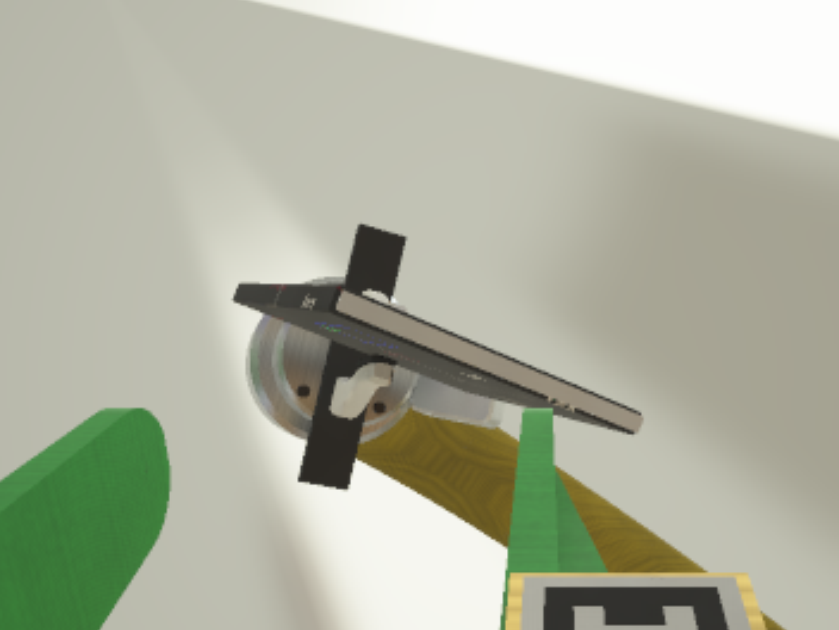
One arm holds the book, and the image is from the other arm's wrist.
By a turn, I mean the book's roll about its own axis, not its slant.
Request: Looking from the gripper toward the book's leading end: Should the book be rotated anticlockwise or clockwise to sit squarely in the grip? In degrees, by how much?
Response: clockwise, 7°

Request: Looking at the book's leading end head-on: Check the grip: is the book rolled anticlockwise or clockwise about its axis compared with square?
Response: clockwise
